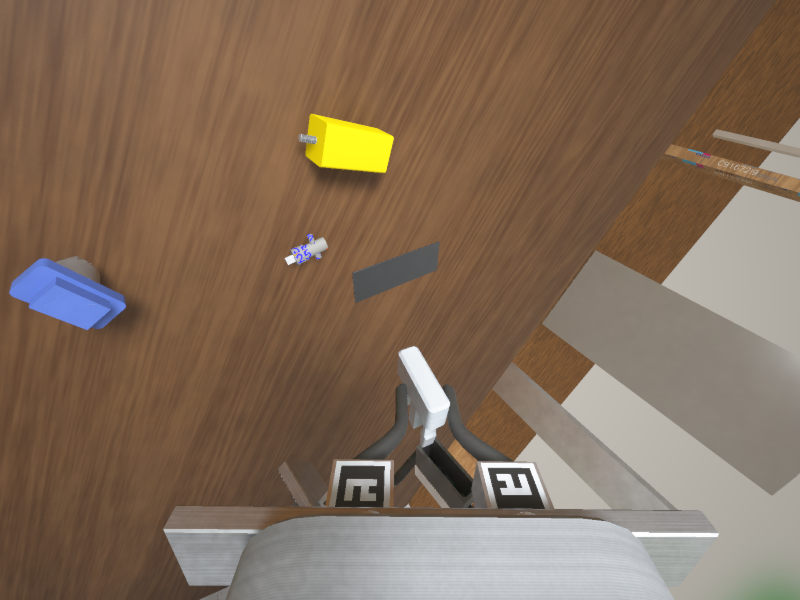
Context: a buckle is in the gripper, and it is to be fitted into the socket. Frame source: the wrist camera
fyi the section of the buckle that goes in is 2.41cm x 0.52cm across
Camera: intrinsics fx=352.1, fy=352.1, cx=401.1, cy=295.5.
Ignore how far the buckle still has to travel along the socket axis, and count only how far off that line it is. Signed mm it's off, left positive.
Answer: 15 mm
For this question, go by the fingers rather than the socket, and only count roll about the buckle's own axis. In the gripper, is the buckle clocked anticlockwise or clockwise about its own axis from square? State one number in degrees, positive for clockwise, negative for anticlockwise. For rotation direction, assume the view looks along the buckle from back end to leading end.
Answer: -24
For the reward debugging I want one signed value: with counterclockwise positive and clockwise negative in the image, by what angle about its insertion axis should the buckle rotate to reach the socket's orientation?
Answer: 16°
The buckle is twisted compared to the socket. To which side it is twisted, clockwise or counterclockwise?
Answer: Clockwise
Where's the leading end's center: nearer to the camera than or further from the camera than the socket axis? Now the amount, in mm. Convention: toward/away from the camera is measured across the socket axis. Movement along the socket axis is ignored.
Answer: further, 13 mm
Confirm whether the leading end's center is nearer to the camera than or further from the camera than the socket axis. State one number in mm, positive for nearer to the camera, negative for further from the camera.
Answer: -13
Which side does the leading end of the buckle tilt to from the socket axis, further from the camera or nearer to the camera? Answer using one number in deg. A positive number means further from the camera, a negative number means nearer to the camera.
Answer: -3
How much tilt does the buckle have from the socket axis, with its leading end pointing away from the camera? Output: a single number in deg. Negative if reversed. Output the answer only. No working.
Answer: -3
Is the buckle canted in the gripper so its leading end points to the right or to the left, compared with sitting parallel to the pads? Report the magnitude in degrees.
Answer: 0 degrees
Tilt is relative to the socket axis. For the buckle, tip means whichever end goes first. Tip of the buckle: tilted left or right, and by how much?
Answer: Left by 2°
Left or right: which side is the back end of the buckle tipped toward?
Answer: Right
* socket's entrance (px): (447, 466)
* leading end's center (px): (416, 422)
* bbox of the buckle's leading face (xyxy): [400, 398, 433, 447]
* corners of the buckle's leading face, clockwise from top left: (400, 402), (411, 398), (433, 442), (422, 447)
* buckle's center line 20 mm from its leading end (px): (419, 397)
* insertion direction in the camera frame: [0.01, 0.69, 0.72]
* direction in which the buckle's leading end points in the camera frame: [-0.04, 0.72, 0.69]
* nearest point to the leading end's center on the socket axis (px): (449, 459)
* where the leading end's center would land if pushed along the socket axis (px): (415, 429)
